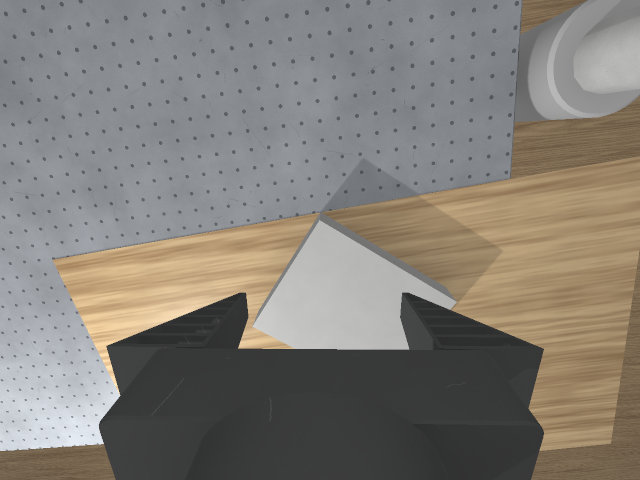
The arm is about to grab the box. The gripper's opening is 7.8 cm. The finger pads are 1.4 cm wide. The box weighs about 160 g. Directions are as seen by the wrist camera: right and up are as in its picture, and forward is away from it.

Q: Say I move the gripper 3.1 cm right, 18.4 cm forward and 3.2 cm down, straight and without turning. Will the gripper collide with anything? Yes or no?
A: Yes
